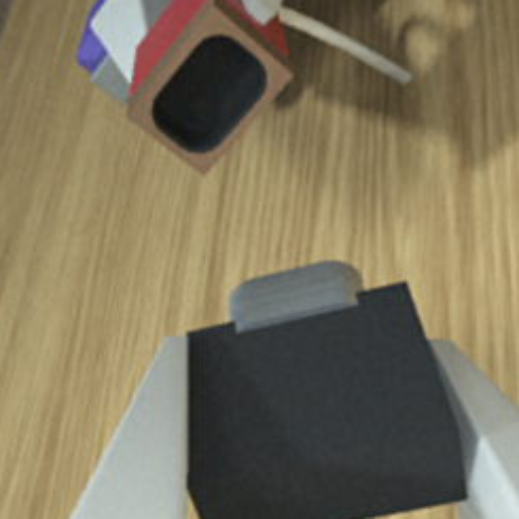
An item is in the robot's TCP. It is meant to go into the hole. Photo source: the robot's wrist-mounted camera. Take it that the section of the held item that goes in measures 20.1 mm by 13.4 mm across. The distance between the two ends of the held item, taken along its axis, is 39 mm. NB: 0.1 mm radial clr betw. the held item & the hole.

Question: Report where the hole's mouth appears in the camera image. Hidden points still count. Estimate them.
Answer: (208, 96)
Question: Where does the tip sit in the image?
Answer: (297, 305)
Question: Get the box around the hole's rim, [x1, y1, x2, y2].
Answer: [155, 39, 263, 149]
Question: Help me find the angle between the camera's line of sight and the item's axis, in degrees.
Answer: 34
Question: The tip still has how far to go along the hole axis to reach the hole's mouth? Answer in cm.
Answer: 5.0 cm
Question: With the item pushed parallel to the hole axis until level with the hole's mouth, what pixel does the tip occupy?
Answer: (273, 161)
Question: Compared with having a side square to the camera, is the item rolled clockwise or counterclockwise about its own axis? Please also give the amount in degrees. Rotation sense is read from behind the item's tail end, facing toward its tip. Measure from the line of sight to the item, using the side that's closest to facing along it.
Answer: 4° counterclockwise
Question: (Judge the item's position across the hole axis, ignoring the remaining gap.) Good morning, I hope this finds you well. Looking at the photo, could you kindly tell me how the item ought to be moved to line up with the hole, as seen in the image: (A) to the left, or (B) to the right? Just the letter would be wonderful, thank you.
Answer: A
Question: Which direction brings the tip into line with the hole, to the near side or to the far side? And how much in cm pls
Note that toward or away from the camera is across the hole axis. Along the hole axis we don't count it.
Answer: 1.4 cm to the near side
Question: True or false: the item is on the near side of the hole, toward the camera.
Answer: False
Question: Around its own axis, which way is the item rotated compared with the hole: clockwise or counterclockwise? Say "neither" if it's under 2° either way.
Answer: clockwise
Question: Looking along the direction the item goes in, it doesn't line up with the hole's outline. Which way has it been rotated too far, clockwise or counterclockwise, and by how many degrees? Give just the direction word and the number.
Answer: clockwise 35
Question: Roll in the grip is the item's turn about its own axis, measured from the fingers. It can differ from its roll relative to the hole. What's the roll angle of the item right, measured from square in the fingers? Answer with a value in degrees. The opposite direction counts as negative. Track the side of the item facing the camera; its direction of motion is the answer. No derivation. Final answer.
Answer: -17
